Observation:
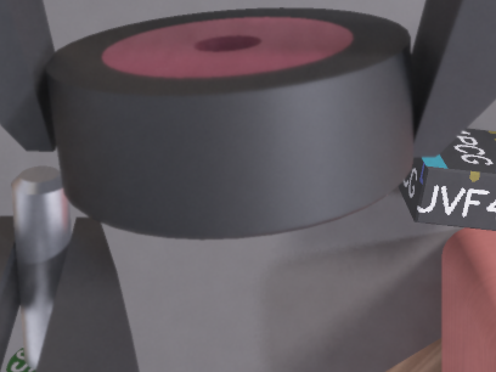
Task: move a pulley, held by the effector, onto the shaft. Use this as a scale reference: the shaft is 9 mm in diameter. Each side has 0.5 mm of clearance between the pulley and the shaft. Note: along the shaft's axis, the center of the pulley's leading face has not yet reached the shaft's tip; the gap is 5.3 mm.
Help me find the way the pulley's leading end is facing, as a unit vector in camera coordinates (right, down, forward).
[0.08, 0.96, 0.27]
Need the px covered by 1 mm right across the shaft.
6.4
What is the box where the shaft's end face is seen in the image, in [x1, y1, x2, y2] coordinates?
[19, 166, 59, 182]
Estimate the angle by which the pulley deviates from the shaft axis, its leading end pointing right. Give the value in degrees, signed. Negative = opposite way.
5
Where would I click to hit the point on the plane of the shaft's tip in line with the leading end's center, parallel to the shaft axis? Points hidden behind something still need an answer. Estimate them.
(236, 196)
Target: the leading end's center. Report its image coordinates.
(237, 164)
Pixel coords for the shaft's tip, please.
(39, 174)
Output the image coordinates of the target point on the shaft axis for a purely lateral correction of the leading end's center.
(37, 143)
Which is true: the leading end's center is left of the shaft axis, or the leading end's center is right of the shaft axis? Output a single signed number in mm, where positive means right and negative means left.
30
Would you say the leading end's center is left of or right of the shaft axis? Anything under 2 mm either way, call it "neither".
right
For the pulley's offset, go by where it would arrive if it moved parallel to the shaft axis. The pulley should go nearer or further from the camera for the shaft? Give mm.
Further, 11 mm.
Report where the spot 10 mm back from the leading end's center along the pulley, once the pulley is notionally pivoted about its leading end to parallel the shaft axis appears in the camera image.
(238, 101)
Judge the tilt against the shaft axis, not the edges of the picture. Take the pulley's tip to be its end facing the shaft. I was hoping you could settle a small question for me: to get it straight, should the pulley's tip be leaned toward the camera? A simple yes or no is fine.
No
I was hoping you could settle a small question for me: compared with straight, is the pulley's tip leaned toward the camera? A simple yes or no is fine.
Yes
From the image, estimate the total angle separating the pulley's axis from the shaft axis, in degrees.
6
